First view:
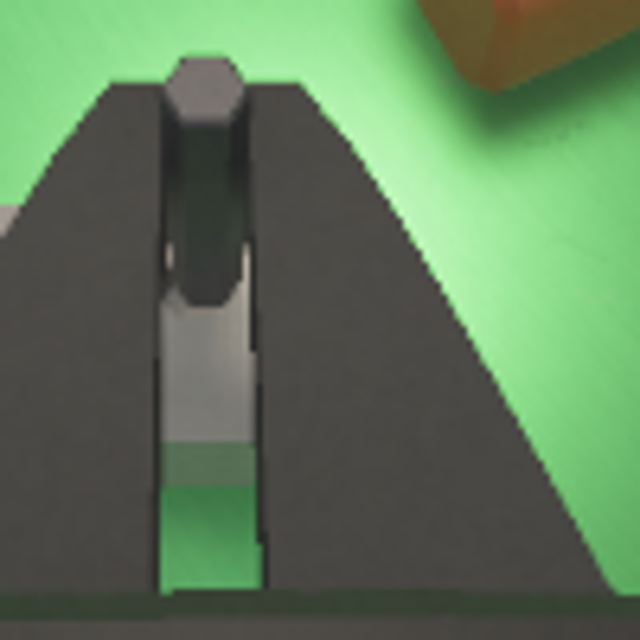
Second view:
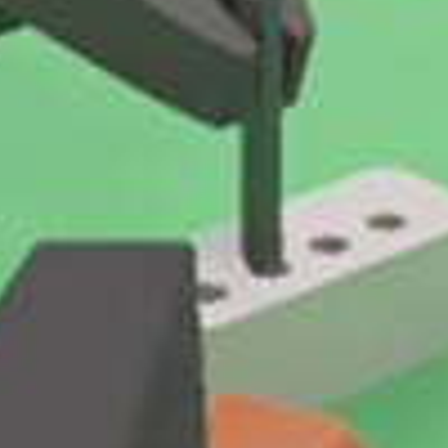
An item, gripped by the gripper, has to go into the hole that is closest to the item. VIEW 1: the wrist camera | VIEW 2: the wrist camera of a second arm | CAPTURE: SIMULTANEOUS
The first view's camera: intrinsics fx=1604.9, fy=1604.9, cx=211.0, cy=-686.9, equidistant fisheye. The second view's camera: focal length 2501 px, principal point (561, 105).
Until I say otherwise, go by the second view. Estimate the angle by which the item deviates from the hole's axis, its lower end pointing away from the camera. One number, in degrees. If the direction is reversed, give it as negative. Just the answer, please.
0
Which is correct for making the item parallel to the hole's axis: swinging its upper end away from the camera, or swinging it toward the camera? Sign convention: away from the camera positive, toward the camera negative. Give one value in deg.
0
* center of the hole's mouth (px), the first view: (192, 286)
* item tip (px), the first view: (206, 280)
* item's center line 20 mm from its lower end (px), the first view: (206, 196)
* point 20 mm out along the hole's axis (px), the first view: (189, 205)
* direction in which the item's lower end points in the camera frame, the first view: [0.00, 0.81, 0.59]
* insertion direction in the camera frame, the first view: [0.00, 0.81, 0.59]
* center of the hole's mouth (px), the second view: (269, 268)
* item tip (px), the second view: (262, 259)
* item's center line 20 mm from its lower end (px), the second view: (260, 124)
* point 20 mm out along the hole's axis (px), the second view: (268, 134)
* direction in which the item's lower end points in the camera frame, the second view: [-0.04, 0.92, 0.39]
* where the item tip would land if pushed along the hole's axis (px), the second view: (262, 271)
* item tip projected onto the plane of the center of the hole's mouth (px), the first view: (206, 286)
